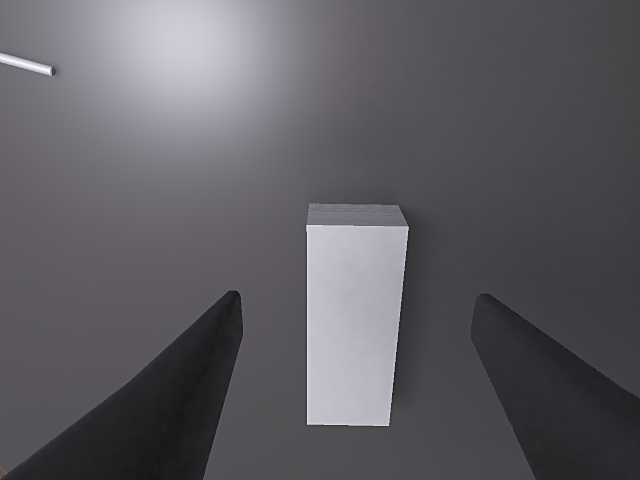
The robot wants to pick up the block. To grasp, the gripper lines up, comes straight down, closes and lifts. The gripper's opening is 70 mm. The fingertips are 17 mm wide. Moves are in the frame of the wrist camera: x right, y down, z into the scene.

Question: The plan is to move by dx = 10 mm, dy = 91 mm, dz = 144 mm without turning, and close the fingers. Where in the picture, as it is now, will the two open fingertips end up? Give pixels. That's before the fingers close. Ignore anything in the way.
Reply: (298, 417) and (408, 419)

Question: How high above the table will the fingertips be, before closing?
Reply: 12 mm

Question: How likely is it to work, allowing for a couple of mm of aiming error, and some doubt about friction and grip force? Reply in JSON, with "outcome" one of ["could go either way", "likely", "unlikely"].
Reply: {"outcome": "unlikely"}

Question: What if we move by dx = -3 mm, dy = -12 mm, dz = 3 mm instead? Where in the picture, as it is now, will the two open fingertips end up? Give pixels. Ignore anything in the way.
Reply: (233, 272) and (458, 275)

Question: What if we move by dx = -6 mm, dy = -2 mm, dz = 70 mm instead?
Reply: (255, 283) and (405, 285)

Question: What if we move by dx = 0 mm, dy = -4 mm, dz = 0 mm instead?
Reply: (241, 298) and (472, 301)

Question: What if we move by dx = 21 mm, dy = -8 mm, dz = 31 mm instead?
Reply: (311, 276) and (498, 279)

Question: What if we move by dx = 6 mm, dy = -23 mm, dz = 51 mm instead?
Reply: (276, 236) and (443, 238)

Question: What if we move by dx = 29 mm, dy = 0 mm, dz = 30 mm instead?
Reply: (333, 299) and (521, 301)
